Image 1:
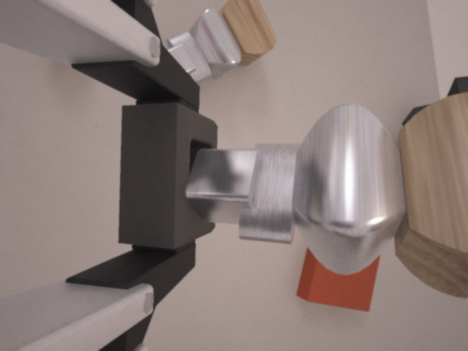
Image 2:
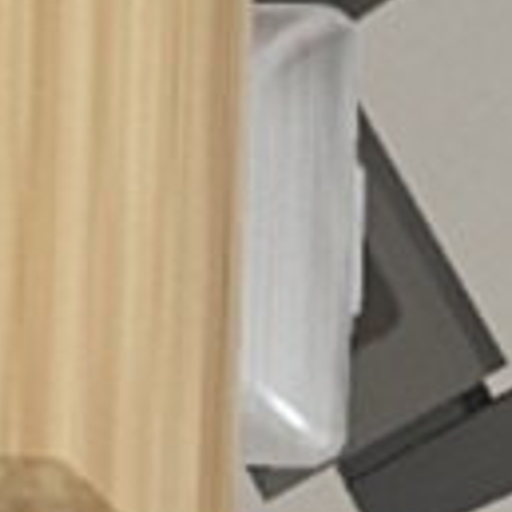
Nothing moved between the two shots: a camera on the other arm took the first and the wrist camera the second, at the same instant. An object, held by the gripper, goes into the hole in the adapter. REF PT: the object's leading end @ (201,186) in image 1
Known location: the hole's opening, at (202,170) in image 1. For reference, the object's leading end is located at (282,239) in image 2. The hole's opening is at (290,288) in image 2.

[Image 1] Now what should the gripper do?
Twist the object 31.8° counterclockwise, as seen from its back end. Shift the object 5.1 mm up in the image and 2.0 mm away from the camera. Then slide it straight in.
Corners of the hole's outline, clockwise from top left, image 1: (191,138), (213,145), (212,197), (189,201)
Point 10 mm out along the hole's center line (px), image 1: (231,171)
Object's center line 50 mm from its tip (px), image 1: (370,192)
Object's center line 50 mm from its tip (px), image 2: (134,229)
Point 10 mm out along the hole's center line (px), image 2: (265,291)
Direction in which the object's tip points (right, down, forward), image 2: [0.20, 0.01, 0.98]
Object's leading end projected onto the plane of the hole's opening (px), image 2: (283,239)
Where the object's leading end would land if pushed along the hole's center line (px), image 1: (199,186)
